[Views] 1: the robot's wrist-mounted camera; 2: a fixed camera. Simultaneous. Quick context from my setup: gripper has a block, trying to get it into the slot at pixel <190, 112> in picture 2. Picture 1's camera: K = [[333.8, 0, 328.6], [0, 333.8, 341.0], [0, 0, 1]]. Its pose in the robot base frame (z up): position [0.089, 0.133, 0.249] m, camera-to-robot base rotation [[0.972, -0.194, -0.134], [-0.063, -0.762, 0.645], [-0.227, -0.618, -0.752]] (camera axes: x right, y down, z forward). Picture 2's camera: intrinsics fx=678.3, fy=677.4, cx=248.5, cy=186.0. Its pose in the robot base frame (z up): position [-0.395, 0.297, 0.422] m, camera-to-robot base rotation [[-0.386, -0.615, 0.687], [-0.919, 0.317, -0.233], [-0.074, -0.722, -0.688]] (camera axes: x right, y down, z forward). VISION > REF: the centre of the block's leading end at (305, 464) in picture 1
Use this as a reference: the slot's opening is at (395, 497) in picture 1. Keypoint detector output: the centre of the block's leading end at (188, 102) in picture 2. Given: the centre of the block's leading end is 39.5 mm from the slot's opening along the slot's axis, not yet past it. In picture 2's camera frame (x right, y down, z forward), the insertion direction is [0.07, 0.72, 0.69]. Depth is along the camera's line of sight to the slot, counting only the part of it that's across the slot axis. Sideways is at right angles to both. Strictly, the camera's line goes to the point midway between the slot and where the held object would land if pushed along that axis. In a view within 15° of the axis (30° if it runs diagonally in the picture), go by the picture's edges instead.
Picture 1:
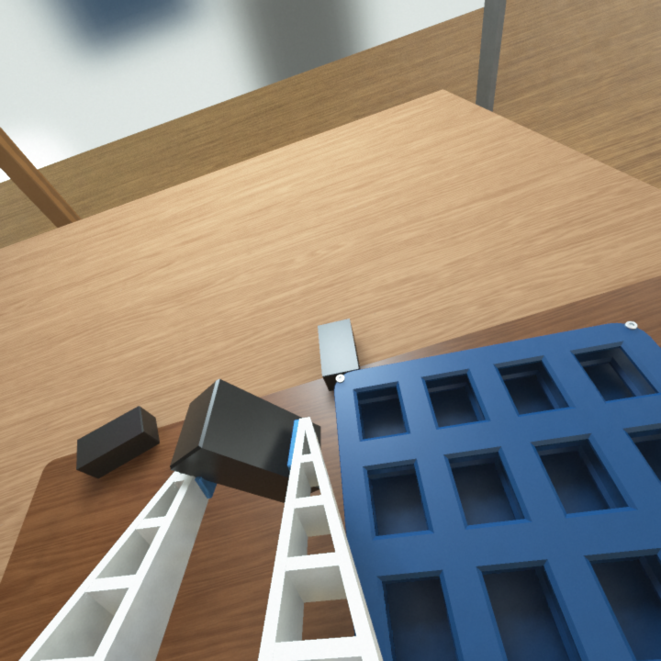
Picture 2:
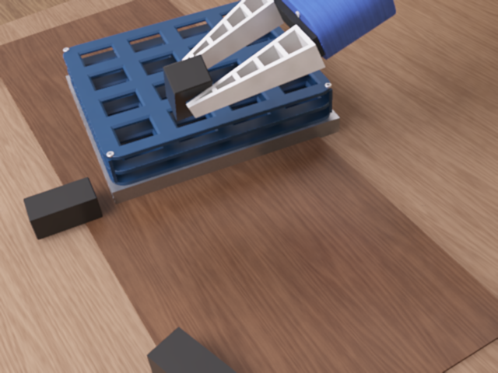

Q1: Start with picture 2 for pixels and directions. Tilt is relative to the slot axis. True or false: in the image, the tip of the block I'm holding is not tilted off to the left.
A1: False
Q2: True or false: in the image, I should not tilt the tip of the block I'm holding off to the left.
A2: True
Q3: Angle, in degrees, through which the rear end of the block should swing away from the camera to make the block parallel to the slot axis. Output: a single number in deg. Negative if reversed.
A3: +33
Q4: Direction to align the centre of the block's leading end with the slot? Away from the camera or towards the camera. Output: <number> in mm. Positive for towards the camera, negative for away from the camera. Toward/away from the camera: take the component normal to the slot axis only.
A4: -39.4
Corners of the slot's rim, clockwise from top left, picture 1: (366, 469), (413, 462), (429, 529), (375, 535)
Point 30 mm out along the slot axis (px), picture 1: (390, 480)
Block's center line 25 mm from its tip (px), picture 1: (262, 448)
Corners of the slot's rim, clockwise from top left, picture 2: (168, 110), (203, 99), (213, 115), (178, 126)
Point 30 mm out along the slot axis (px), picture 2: (186, 85)
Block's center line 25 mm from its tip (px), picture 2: (188, 91)
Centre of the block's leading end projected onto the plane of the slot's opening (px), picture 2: (195, 140)
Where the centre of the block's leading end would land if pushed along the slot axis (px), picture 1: (325, 488)
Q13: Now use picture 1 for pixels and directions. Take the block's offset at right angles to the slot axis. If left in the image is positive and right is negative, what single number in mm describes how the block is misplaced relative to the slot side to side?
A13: +30.8 mm
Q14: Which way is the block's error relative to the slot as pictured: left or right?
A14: Left
